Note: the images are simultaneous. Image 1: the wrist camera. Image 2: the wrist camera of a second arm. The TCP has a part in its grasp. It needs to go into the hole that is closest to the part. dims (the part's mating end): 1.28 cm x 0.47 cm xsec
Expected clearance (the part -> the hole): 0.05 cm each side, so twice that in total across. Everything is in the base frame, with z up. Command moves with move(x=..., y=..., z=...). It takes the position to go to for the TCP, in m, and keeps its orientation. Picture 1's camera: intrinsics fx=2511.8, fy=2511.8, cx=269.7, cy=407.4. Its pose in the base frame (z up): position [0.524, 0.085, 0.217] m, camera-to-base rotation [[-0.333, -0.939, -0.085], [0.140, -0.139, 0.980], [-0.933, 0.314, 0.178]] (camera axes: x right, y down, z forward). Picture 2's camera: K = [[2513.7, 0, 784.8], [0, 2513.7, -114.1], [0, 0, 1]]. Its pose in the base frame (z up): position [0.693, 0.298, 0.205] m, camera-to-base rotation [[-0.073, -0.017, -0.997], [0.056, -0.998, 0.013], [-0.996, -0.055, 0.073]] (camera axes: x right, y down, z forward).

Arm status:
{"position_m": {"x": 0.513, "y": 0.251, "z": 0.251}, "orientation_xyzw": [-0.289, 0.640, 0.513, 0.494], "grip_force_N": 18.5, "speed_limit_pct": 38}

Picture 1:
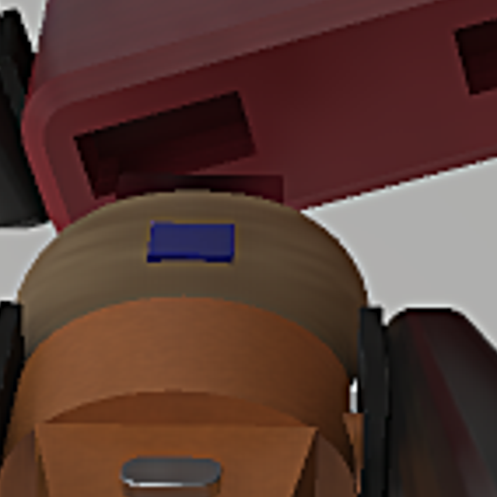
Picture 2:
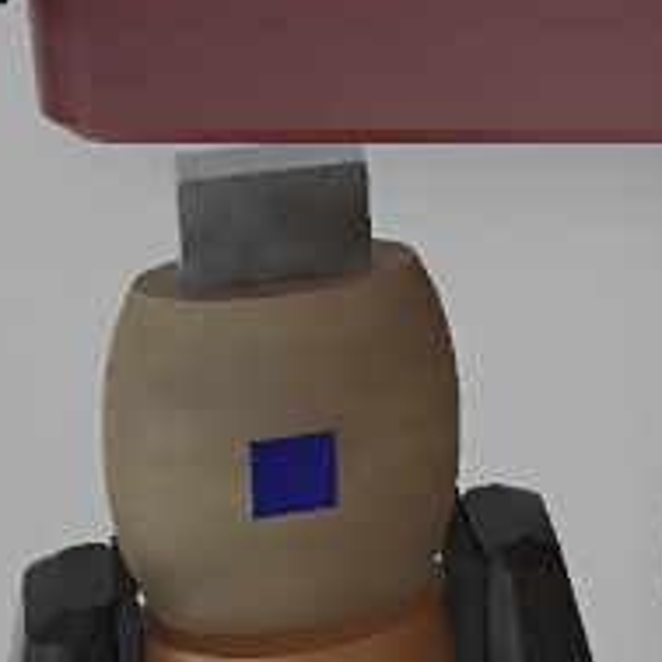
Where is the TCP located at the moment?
{"x": 0.513, "y": 0.251, "z": 0.251}

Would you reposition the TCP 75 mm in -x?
move(x=0.438, y=0.251, z=0.251)

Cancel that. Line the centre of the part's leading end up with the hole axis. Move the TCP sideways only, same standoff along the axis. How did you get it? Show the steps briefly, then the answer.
Now at {"x": 0.513, "y": 0.251, "z": 0.251}
Move by {"x": 0.003, "y": -0.001, "z": 0.002}
x: 0.513 + 0.003 = 0.516
y: 0.251 - 0.001 = 0.250
z: 0.251 + 0.002 = 0.253
So: move(x=0.516, y=0.250, z=0.253)
